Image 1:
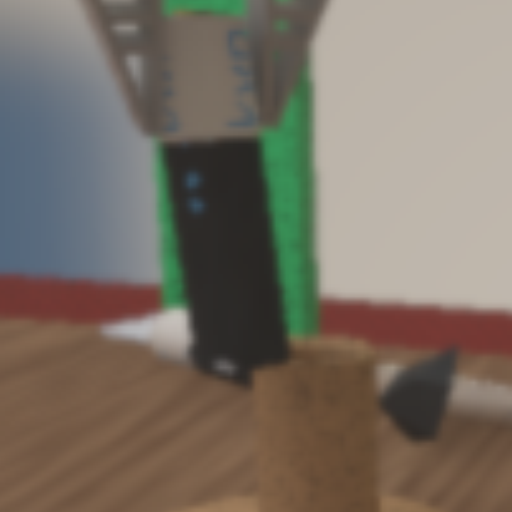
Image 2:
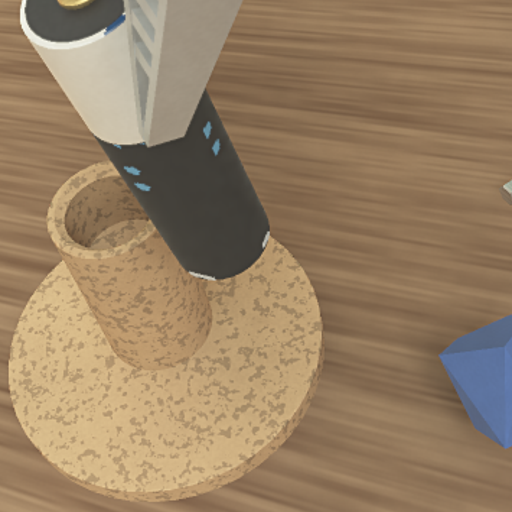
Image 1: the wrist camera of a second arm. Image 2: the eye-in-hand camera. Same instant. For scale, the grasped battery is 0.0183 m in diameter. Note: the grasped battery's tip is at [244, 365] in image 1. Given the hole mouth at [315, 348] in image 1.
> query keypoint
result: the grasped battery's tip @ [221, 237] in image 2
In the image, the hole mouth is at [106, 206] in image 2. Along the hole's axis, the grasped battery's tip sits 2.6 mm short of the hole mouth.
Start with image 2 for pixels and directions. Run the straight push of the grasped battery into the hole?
Not yet. Tilt the grasped battery's tail end 7 degrees right and 4 degrees to the far side, pivoting on its tip. Shift the grasped battery 18 mm left and 20 mm to the far side. Then guide it straight in.

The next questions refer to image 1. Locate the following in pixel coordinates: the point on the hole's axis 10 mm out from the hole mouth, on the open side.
[313, 302]

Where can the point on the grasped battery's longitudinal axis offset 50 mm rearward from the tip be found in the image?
[204, 101]

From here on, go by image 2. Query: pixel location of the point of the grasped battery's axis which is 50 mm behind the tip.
[122, 64]

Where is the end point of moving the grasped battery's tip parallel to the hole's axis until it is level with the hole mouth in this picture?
[224, 245]

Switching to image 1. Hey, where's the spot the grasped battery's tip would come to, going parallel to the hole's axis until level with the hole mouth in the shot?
[245, 378]

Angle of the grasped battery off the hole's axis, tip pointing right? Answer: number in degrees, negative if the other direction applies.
6

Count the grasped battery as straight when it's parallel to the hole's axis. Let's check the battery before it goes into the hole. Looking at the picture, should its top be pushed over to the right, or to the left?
Right
